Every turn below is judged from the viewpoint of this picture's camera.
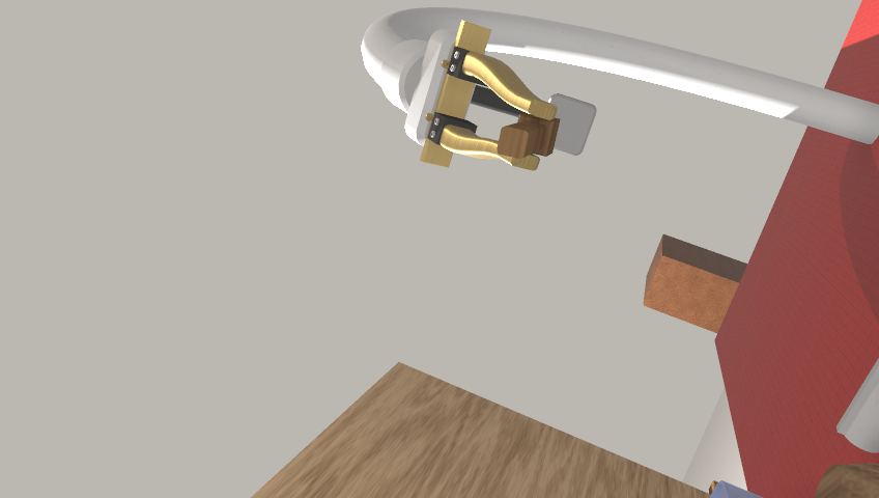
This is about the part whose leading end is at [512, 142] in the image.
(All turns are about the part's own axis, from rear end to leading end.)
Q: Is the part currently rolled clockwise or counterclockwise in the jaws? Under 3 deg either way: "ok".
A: Counterclockwise
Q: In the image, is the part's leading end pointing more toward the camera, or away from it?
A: Toward
